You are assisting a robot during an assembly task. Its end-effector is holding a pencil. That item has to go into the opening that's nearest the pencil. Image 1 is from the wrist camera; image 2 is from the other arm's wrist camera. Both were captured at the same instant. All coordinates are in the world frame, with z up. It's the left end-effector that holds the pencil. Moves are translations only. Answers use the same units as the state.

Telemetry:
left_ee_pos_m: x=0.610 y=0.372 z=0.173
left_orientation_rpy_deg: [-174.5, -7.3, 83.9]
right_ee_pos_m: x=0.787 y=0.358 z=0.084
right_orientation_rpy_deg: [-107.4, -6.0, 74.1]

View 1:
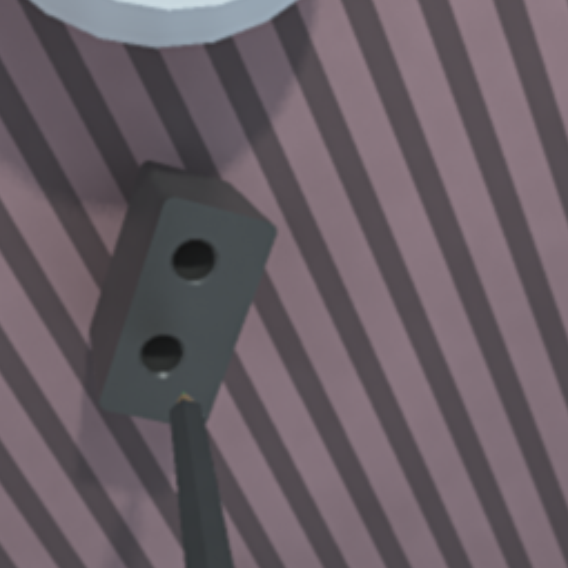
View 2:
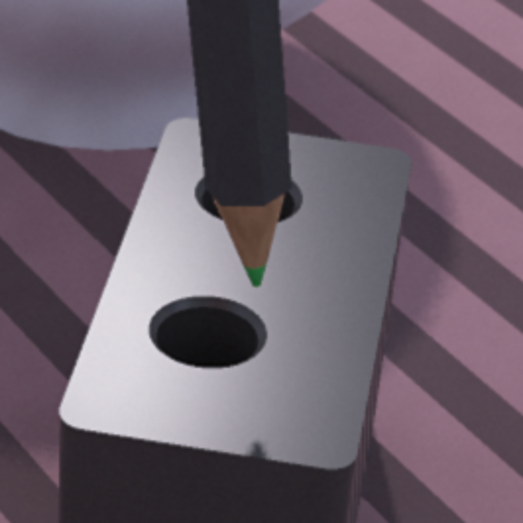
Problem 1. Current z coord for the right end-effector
0.084 m
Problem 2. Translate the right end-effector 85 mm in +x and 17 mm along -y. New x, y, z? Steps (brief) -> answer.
Now at x=0.787 y=0.358 z=0.084
Move by x=0.085 y=-0.017 z=0.000
x: 0.787 + 0.085 = 0.872
y: 0.358 - 0.017 = 0.341
z: 0.084 + 0.000 = 0.084
=> x=0.872 y=0.341 z=0.084
